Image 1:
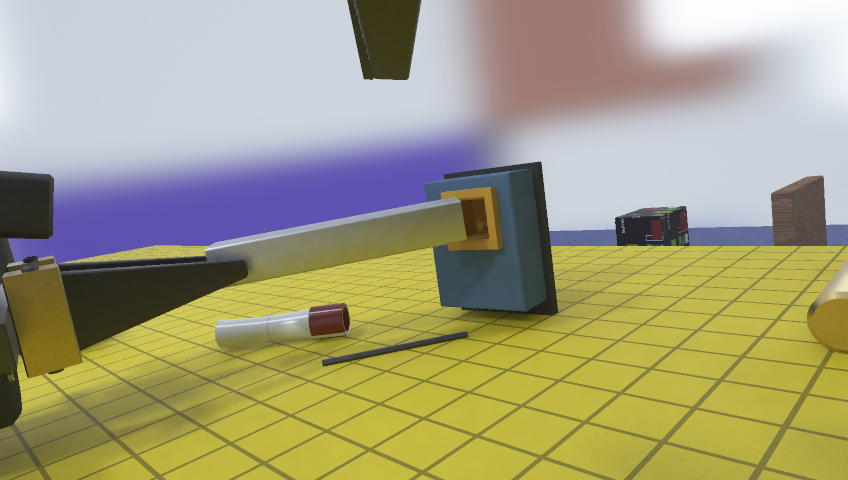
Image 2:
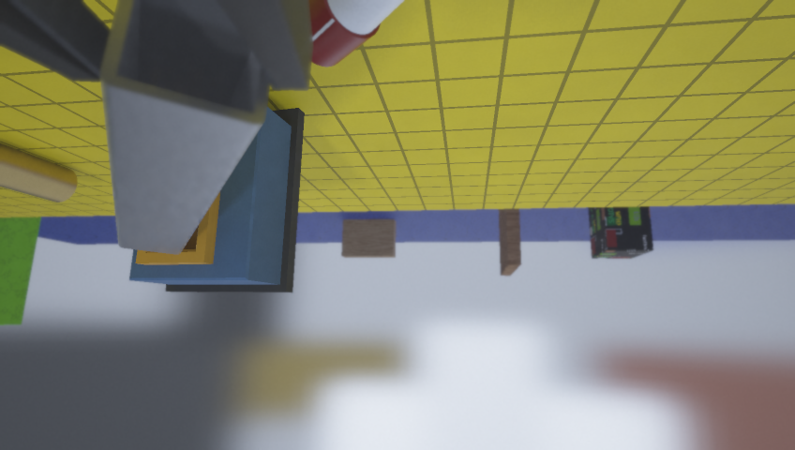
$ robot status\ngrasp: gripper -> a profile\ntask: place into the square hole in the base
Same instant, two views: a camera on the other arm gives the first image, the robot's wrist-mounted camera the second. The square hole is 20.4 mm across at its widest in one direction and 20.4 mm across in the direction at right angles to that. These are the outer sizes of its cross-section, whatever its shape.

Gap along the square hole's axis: 7.9 mm
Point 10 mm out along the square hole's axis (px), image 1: (457, 223)

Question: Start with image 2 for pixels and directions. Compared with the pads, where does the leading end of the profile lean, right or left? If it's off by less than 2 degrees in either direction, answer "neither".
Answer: Left
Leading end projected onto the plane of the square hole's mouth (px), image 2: (171, 228)
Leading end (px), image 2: (155, 224)

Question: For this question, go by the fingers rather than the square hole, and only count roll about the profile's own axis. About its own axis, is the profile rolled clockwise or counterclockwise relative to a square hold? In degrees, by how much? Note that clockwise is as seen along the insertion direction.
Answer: 0 degrees
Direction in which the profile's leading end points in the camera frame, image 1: [0.98, -0.19, 0.07]
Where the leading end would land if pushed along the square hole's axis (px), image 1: (469, 215)

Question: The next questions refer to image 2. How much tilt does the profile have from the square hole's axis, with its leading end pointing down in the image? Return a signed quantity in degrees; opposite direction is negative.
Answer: 13

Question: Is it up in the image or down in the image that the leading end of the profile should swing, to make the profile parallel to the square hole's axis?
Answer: Up
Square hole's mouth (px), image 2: (173, 222)
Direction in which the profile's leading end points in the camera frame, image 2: [-0.50, 0.21, 0.84]
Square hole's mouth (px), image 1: (468, 220)
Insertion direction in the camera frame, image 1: [0.62, -0.18, 0.76]
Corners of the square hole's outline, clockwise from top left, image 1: (449, 201), (482, 198), (488, 239), (454, 240)
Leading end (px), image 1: (460, 218)
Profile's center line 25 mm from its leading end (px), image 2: (159, 207)
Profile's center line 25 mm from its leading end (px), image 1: (410, 227)

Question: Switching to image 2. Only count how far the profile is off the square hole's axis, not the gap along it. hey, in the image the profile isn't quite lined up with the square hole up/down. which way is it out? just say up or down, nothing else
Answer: down

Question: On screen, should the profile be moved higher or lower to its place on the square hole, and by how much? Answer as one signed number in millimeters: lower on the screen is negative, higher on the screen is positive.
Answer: +2.4 mm

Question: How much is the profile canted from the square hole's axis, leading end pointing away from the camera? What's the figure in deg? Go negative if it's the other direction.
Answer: 44

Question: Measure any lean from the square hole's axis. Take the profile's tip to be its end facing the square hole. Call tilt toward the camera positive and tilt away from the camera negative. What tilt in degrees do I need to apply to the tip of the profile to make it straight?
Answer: +44°

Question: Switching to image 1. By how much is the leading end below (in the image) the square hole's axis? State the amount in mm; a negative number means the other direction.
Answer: -2.1

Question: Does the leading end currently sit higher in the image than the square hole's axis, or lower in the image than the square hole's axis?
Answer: Higher
